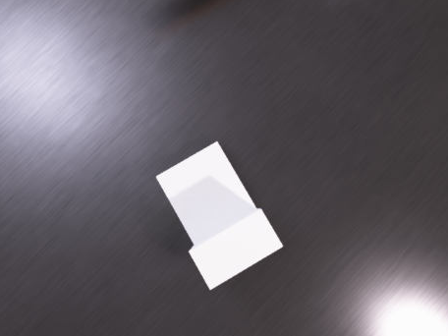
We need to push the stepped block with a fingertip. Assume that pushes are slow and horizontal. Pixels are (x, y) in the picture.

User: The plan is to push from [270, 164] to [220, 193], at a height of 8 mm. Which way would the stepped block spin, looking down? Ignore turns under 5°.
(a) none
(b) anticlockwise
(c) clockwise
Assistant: b
